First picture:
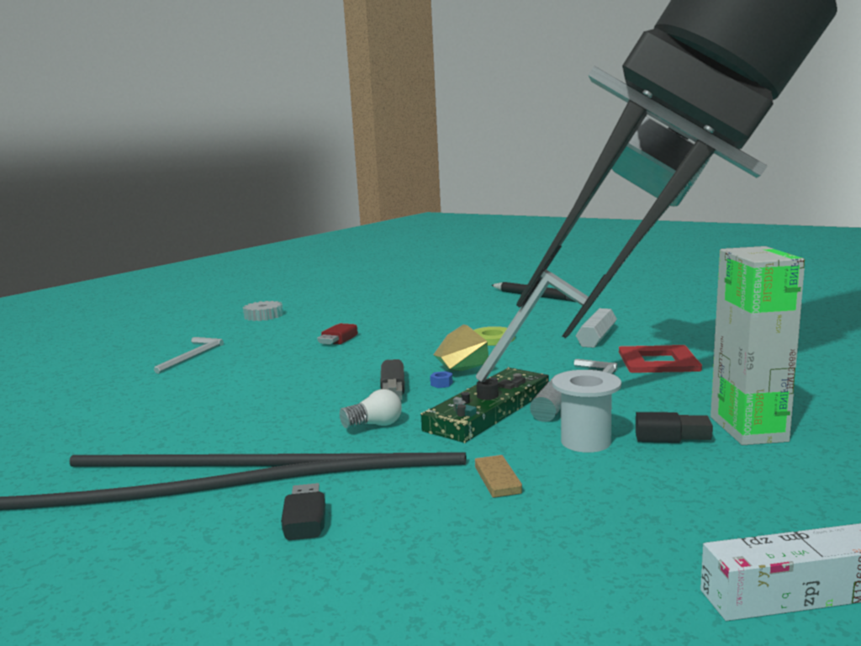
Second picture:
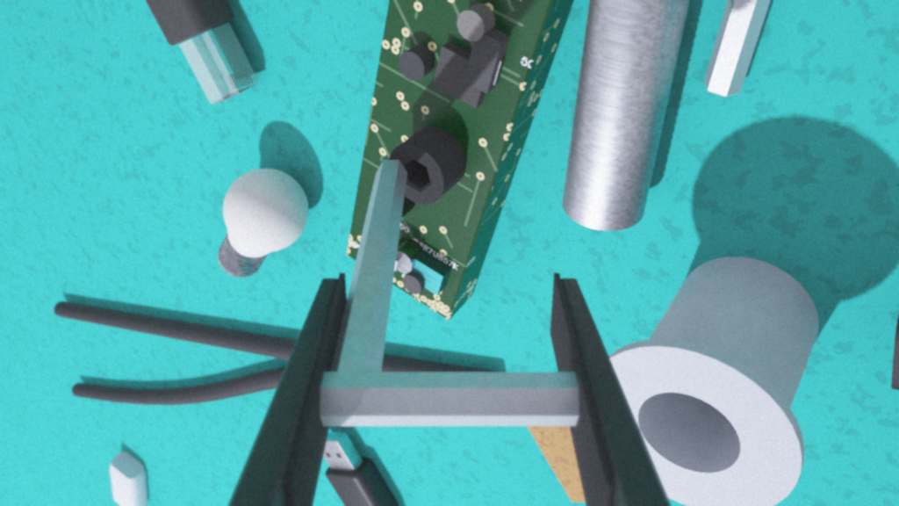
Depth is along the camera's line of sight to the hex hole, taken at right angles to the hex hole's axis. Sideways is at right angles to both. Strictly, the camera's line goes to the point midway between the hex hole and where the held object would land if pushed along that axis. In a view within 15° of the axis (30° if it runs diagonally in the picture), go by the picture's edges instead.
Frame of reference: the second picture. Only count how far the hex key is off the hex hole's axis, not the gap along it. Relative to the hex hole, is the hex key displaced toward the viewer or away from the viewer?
Away from the viewer
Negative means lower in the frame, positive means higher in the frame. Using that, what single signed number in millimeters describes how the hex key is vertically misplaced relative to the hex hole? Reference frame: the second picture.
+3.2 mm
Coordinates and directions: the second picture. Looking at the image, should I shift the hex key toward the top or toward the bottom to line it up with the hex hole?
Shift it toward the bottom of the image.
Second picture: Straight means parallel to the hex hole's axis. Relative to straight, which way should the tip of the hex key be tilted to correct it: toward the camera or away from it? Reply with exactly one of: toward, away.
toward
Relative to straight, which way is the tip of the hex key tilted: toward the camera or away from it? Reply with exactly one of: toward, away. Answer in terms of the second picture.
away
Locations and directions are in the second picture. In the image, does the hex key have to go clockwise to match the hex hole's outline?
Yes.
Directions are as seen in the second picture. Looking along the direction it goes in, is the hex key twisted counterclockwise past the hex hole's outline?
Yes.
